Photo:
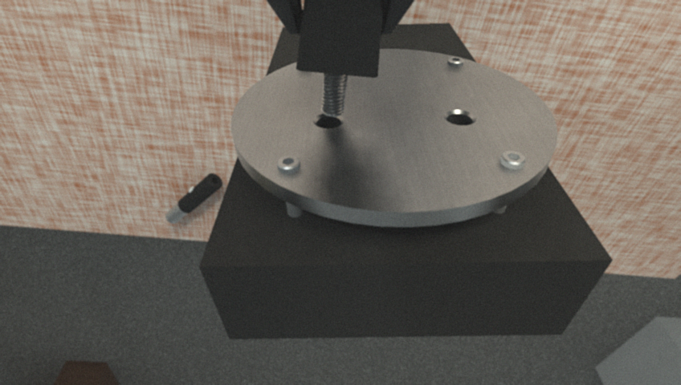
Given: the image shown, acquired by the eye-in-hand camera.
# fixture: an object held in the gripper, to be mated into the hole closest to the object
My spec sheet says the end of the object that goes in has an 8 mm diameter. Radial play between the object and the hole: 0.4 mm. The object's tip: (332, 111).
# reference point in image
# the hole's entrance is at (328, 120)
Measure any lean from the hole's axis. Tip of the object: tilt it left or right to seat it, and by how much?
Right by 7°
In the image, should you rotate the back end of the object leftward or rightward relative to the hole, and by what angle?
Leftward, 7°
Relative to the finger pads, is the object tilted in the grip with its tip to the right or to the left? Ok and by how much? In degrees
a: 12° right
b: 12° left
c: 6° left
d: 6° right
c
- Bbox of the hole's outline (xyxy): [316, 114, 341, 127]
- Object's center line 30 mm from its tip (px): (341, 19)
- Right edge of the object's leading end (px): (343, 112)
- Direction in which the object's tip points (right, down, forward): [-0.10, 0.75, 0.65]
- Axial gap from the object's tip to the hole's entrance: 4 mm
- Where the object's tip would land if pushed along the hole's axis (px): (332, 120)
